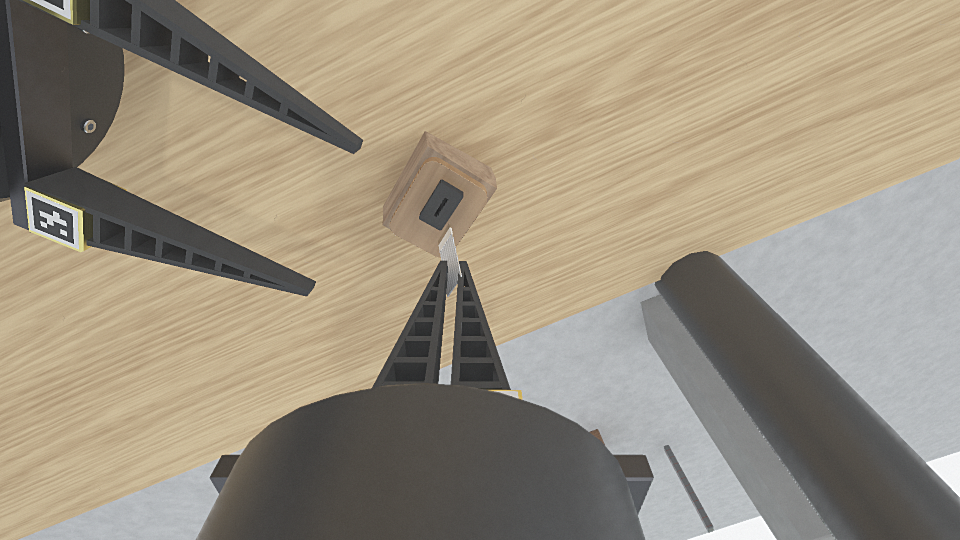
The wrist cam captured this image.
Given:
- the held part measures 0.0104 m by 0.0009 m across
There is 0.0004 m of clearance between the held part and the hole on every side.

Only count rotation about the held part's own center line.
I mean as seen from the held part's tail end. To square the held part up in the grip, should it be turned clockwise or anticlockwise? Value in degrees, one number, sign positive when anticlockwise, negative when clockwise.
31

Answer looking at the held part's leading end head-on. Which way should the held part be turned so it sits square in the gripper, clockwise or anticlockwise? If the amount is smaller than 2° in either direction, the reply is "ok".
Clockwise

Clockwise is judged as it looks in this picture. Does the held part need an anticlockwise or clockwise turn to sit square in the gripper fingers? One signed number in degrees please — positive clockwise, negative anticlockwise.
-31
